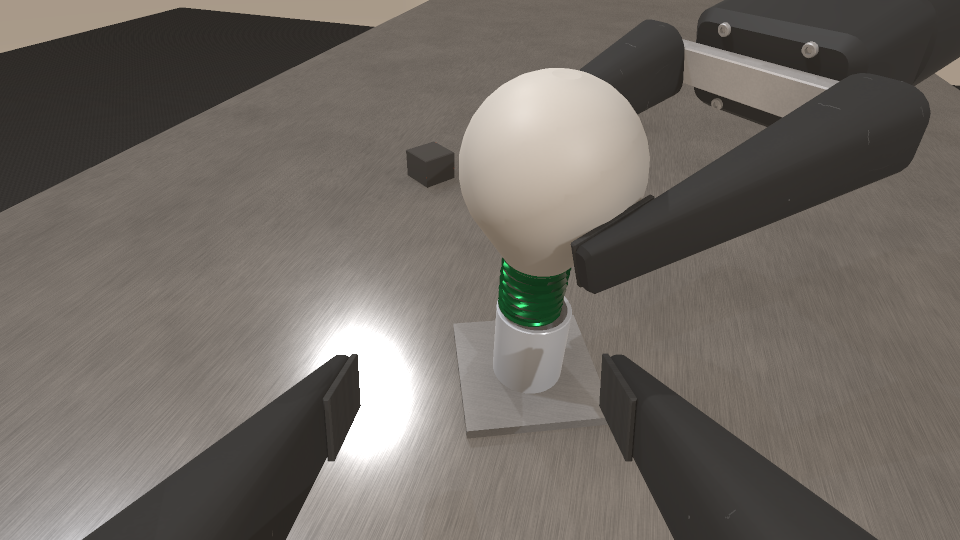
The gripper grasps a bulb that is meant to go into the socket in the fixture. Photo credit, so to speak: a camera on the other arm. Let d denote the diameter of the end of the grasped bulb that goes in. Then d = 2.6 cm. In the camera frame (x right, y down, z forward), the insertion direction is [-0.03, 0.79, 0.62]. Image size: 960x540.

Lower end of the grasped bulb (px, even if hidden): (529, 305)
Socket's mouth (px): (534, 306)
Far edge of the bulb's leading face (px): (531, 286)
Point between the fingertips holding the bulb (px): (519, 219)
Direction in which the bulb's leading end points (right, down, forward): [-0.05, 0.77, 0.64]
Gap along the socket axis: 2.2 mm
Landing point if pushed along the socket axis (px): (528, 309)
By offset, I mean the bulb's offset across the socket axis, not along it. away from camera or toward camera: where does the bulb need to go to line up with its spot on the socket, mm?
away from camera, 2.0 mm
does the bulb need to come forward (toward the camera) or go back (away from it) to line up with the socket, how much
back, 2.0 mm
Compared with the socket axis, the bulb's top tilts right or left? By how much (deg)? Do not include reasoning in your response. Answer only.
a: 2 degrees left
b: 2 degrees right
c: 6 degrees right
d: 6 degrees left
b
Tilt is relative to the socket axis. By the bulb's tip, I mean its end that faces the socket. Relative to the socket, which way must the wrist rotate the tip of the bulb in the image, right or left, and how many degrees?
Right, 2 degrees
